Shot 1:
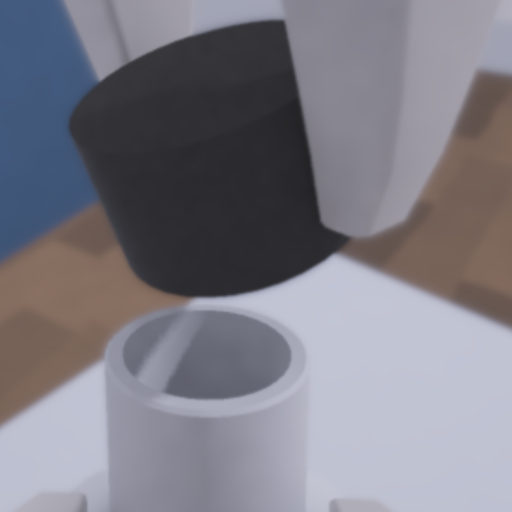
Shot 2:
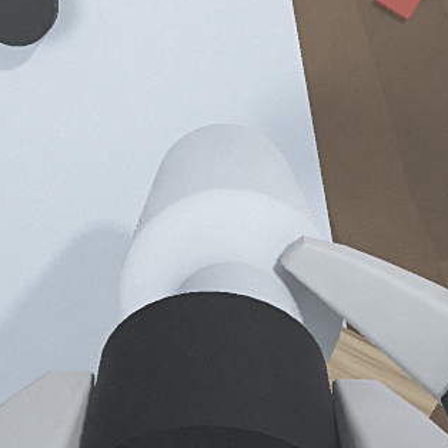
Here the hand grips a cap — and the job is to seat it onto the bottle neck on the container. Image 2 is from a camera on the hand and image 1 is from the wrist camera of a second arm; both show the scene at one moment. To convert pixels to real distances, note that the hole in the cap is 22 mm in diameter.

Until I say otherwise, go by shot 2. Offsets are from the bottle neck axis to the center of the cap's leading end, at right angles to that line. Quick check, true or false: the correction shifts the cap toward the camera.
False
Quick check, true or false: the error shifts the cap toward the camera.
True
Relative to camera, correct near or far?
Far
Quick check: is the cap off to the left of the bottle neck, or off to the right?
It's off to the left.
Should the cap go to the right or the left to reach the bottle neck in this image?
The right
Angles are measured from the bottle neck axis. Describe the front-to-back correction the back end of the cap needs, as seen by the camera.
Leaning toward the camera
